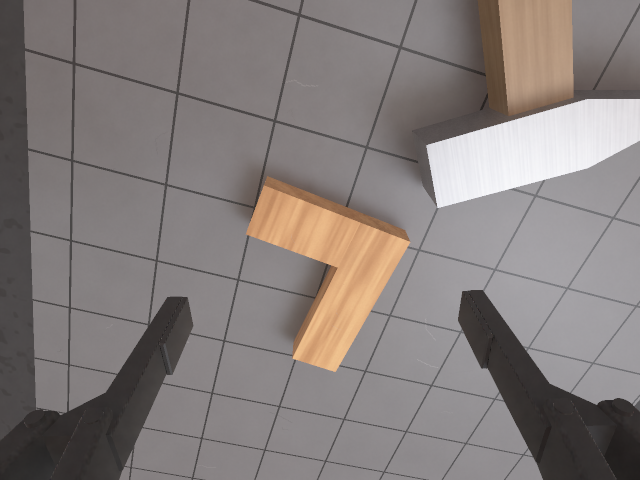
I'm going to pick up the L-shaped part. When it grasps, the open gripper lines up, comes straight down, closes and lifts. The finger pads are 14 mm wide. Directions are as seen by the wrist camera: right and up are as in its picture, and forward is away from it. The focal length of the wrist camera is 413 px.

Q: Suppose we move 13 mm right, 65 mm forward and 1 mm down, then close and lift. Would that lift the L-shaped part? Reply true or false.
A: true

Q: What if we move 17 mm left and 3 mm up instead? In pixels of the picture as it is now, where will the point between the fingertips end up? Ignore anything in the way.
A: (280, 299)

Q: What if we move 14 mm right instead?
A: (361, 308)
